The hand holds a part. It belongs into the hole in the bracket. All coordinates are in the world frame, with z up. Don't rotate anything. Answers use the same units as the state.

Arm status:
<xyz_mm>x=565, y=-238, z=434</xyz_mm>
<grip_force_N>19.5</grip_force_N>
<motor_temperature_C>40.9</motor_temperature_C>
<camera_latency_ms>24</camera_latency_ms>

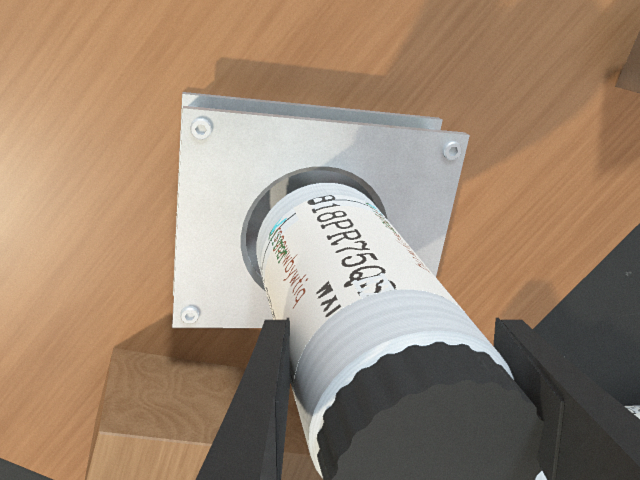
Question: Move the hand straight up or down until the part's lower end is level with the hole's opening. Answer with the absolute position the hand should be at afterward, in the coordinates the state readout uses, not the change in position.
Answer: x=565, y=-238, z=433
